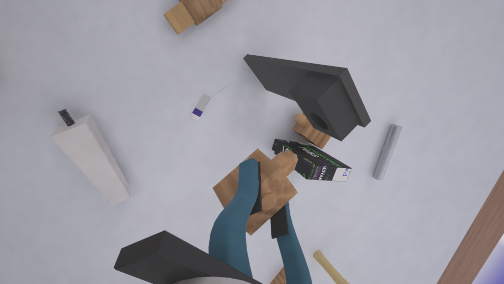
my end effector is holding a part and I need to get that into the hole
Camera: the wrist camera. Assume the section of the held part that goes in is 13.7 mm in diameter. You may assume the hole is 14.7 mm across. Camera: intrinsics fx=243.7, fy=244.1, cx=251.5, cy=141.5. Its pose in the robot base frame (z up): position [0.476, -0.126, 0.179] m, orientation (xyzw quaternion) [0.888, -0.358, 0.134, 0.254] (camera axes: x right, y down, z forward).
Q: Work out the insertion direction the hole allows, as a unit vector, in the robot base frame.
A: [1.00, 0.00, 0.00]

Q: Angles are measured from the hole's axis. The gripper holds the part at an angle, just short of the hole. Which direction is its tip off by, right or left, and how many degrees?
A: Right, 3 degrees

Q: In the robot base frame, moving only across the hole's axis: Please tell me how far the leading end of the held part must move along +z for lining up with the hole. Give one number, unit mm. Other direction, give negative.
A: -5.0

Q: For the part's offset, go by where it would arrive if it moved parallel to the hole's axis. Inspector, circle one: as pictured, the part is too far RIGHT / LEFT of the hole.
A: Right

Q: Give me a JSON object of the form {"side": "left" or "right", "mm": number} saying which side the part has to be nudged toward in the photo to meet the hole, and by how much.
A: {"side": "left", "mm": 3.4}

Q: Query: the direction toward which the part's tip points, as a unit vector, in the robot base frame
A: [1.00, -0.08, 0.00]

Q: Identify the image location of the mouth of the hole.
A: (318, 121)

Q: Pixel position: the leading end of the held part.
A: (293, 154)

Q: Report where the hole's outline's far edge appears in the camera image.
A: (316, 123)

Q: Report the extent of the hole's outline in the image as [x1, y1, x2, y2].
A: [310, 113, 328, 129]

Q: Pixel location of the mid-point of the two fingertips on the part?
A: (264, 177)

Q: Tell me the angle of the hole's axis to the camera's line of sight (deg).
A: 73°

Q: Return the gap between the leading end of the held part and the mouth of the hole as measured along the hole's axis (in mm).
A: 27.0 mm

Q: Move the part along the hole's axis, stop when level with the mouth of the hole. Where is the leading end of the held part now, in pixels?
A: (324, 123)

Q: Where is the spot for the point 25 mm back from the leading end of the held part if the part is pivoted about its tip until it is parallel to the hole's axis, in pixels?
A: (264, 184)
